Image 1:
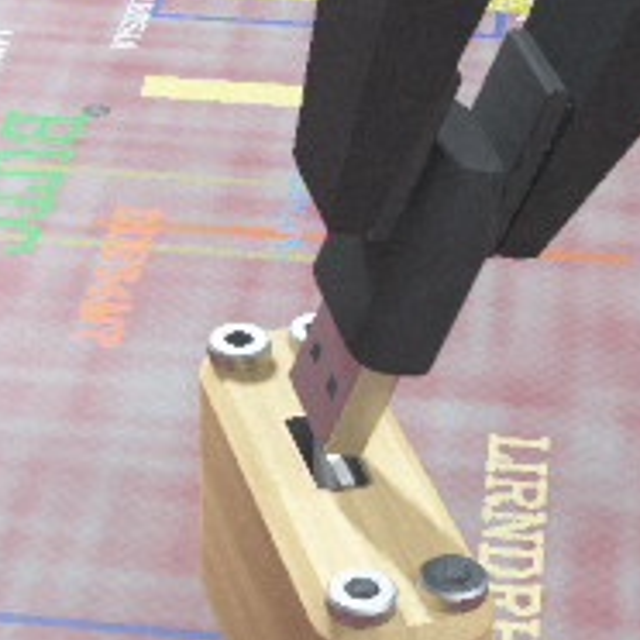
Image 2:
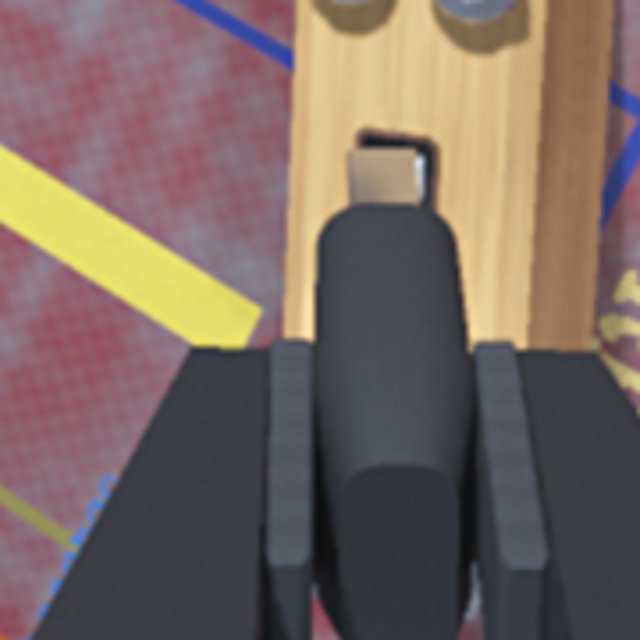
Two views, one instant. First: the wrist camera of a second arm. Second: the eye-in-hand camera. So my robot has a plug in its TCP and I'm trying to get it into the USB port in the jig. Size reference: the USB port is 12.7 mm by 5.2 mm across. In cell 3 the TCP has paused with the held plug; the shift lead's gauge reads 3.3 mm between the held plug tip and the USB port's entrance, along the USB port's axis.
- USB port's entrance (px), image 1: (325, 450)
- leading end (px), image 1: (323, 416)
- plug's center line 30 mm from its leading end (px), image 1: (441, 165)
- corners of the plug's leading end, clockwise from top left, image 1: (286, 375), (326, 380), (362, 459), (320, 454)
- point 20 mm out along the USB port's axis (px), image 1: (331, 275)
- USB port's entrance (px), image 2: (393, 227)
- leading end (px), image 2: (380, 229)
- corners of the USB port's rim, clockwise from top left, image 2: (360, 131), (434, 144), (425, 322), (352, 308)
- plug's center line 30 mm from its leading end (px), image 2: (396, 522)
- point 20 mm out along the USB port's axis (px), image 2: (297, 352)
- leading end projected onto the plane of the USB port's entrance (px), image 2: (394, 211)
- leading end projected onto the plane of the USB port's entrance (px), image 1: (322, 444)
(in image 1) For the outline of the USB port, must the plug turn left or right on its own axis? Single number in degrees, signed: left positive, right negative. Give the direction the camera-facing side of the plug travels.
+2
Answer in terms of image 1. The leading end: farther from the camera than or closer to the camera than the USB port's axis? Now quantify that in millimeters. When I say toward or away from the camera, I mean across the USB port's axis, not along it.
farther, 1 mm
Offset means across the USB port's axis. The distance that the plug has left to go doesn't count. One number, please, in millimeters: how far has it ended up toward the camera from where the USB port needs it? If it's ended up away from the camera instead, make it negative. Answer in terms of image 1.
-1 mm
